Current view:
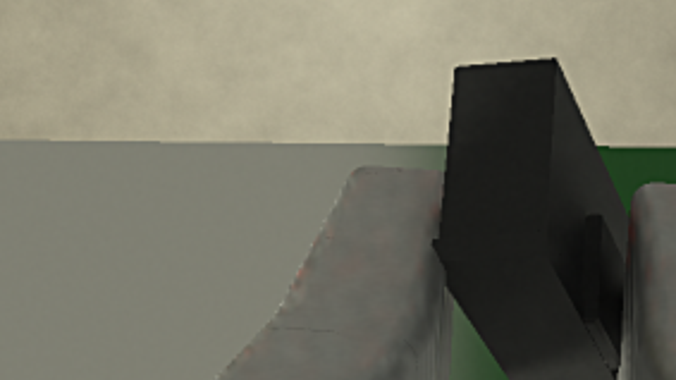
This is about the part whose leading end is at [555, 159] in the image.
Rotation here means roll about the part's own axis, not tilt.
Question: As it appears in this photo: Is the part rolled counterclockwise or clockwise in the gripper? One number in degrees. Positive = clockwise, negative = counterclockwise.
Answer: -15.8
